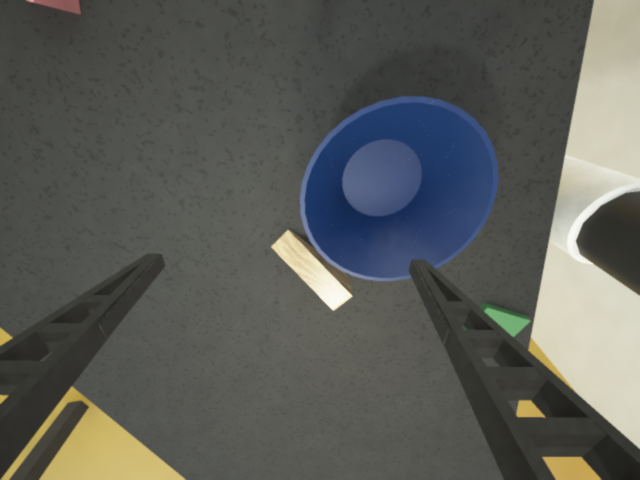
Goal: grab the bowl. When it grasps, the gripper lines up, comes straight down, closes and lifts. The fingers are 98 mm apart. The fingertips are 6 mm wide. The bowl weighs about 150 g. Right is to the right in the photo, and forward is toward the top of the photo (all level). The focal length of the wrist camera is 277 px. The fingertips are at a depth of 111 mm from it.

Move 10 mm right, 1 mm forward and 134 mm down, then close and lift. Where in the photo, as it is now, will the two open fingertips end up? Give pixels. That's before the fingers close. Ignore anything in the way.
[254, 164] and [374, 168]

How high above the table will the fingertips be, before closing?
31 mm

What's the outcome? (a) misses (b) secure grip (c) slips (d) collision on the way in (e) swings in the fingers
e

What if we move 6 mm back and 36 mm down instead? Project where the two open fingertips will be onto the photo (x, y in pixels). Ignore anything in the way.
[200, 229] and [388, 233]

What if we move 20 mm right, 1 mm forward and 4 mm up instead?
[210, 263] and [464, 268]

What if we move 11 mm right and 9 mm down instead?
[199, 247] and [428, 253]

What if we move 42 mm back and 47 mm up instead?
[132, 446] and [429, 448]
